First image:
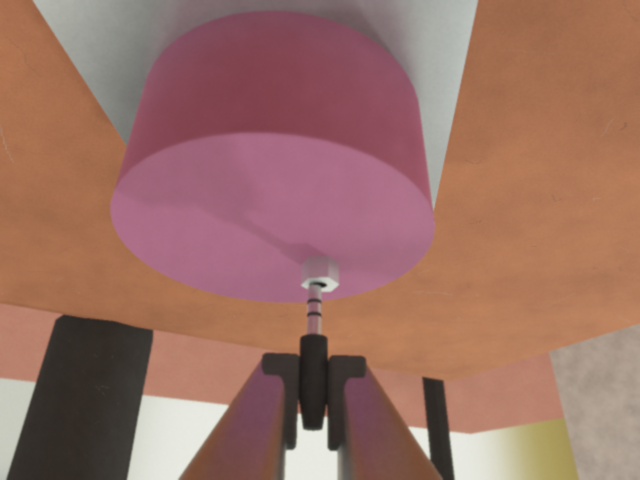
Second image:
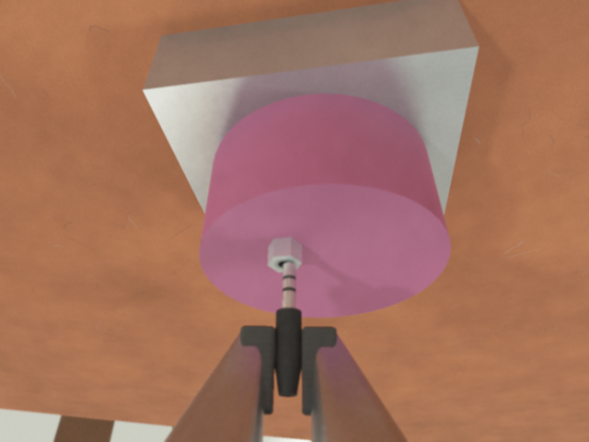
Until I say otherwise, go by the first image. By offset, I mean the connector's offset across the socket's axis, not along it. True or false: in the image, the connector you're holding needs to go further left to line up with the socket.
False

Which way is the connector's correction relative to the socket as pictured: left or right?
Right

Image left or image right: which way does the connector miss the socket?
Image left

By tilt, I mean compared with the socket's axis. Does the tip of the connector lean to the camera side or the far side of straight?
It leans to the far side, by 3°.
